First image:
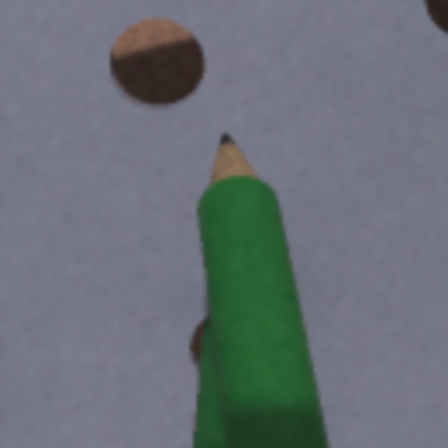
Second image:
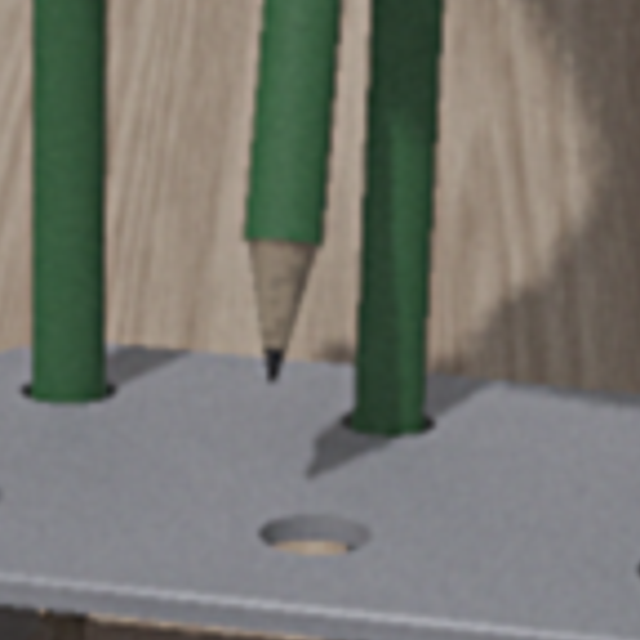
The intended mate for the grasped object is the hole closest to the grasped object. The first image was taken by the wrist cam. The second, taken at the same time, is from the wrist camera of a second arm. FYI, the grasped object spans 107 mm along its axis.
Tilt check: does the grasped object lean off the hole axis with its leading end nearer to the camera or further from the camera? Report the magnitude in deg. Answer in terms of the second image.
19 degrees nearer
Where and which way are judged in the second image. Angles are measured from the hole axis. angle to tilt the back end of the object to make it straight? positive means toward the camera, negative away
+19°
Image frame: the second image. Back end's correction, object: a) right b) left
b
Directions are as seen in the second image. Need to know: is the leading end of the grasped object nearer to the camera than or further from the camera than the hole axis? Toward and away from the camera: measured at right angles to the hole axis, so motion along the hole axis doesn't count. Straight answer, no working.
further
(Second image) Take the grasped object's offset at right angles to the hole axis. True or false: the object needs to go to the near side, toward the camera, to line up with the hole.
True
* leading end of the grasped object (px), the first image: x=225, y=136
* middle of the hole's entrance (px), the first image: x=157, y=64
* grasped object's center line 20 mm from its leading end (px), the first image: x=245, y=253
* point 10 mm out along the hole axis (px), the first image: x=150, y=82
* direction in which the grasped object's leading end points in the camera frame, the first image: [-0.07, -0.76, 0.64]
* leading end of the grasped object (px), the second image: x=272, y=383
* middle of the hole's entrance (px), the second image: x=315, y=534
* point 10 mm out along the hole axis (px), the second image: x=318, y=430
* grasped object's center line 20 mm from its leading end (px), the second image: x=289, y=170
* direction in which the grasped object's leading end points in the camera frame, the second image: [-0.07, 1.00, -0.06]
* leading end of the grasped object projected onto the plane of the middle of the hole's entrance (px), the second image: x=268, y=502
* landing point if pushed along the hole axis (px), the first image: x=227, y=111
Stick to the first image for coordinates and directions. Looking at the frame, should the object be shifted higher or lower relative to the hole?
Higher
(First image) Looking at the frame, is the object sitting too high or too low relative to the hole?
Too low
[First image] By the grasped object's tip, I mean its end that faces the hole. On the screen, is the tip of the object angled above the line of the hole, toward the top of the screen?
Yes
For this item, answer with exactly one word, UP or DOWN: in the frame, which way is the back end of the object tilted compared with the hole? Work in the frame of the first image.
DOWN
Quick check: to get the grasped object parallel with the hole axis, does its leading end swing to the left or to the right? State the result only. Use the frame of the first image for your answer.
right
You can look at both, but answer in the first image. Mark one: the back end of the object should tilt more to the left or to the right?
left
